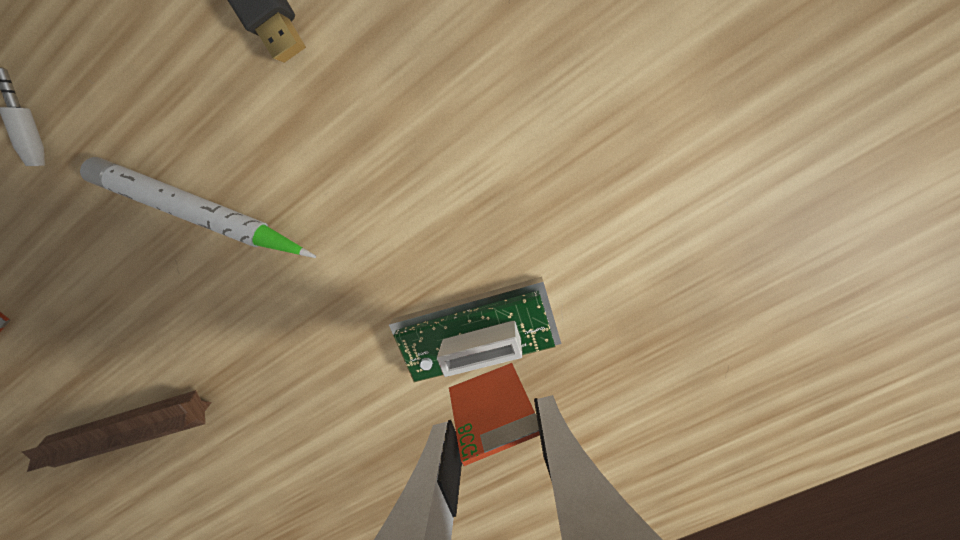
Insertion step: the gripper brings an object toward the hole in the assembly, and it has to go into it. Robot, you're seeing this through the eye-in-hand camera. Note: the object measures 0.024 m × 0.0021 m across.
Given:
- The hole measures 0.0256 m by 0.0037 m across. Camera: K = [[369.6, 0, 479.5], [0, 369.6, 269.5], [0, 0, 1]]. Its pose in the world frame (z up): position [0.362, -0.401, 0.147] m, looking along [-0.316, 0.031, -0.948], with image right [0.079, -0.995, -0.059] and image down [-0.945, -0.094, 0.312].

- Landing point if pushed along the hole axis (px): [482, 365]

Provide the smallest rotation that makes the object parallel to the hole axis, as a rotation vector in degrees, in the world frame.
[-14, 1, 0]
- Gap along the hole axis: 7.4 mm

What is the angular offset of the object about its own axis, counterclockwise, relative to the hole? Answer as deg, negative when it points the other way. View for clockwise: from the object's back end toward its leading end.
0

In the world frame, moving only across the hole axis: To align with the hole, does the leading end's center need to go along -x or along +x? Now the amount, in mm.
+x, 2.9 mm
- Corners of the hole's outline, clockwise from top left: [445, 362], [510, 345], [513, 353], [448, 370]

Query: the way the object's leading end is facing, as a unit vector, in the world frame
[0.02, 0.25, -0.97]
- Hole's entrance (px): [479, 358]

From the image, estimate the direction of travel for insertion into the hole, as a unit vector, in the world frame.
[0.00, 0.00, -1.00]

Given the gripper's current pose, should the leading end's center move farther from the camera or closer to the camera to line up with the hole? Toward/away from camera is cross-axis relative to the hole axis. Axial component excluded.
Closer

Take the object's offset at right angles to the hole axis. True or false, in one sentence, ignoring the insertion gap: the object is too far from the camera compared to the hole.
True, it is too far from the camera.
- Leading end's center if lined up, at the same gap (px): [477, 369]
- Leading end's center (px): [481, 376]
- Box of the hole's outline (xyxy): [445, 345, 513, 370]

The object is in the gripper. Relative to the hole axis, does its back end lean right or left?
Right
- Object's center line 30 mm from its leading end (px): [501, 442]
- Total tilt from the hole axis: 14°
